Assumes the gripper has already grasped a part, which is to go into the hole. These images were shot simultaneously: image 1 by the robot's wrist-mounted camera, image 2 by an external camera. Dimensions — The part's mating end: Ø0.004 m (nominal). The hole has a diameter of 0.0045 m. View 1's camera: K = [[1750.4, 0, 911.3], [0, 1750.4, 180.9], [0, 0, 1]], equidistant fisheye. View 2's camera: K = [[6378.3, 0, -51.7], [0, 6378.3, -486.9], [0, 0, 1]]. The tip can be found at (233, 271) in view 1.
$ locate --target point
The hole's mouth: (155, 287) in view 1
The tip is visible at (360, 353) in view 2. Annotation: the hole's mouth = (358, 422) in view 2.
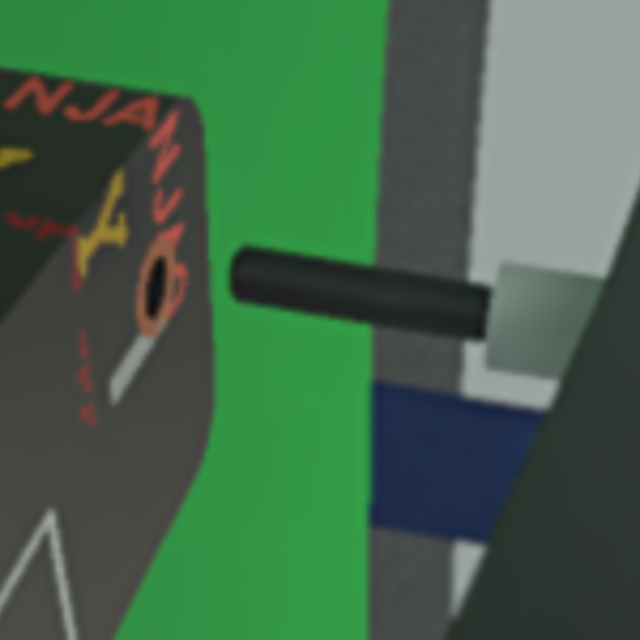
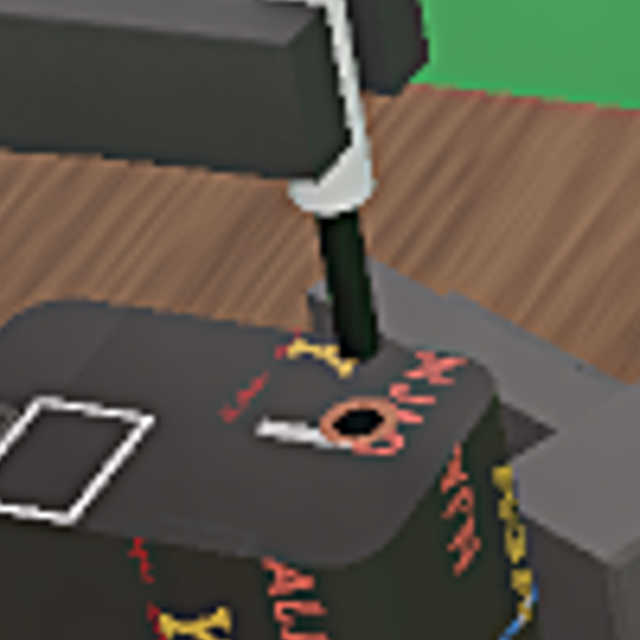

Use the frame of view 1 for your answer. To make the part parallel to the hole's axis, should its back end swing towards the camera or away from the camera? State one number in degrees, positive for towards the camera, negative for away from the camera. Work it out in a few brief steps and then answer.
If it were straight, the part would be seen about 73° from end-on
It's seen about 75° from end-on
Its back end leans 75 - 73 = 2° away from the camera, so its tip points towards the camera
Final answer: 2

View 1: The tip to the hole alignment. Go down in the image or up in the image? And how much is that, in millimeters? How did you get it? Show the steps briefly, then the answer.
Tip at (233, 271), hole at (155, 287)
Gap along the axis ≈ 5.8 mm
Pushed straight in, it lands at (153, 257)
Its miss has a component of 29.3 px up in the image
Scale that way ≈ 14.85 px/mm
Offset = 29.3 / 14.85 = 2.0 mm
Final answer: Down, 2.0 mm

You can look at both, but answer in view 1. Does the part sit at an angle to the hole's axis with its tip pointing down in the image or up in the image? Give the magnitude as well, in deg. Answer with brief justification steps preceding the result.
Tip at (233, 271)
20 mm back along its center line: (524, 320)
If it were straight, that would be at (523, 321)
The difference has a component of 1.7 px up in the image
At about 15.34 px/mm, that's 1.7 / 15.34 = 0.1 mm
Its back end leans asin(0.1 / 20) = 0° that way
Final answer: 0°

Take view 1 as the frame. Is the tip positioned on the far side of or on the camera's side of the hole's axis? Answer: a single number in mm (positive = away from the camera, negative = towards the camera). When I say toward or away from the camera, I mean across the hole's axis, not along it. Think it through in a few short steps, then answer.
View 1: tip at (233, 271), hole at (155, 287)
View 2: tip at (360, 353), hole at (358, 422)
Let g be the gap along the axis, d the offset away from view 1's camera, and s the offset downward in view 1
s ≈ -2.0 mm
In view 1 it looks 5.0 mm out along the axis: 0.94 g + 0.34 d = 5.0
In view 2 it looks 6.0 mm out along the axis: 0.82 g - 0.53 d - 0.21 s = 6.0
Solving: g = 5.9 mm, d = -1.5 mm
Final answer: -1.5

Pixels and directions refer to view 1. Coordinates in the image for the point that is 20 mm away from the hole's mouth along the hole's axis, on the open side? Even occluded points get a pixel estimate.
(435, 337)

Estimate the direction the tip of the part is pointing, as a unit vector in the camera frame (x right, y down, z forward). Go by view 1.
[-0.98, -0.15, -0.11]

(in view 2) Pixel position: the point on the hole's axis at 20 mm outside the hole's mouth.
(322, 237)

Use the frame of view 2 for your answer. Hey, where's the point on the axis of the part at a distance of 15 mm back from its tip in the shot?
(337, 217)

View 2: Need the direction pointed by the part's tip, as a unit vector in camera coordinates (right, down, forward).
[0.16, 0.87, 0.47]

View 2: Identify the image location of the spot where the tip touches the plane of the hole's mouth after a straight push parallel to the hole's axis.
(370, 407)
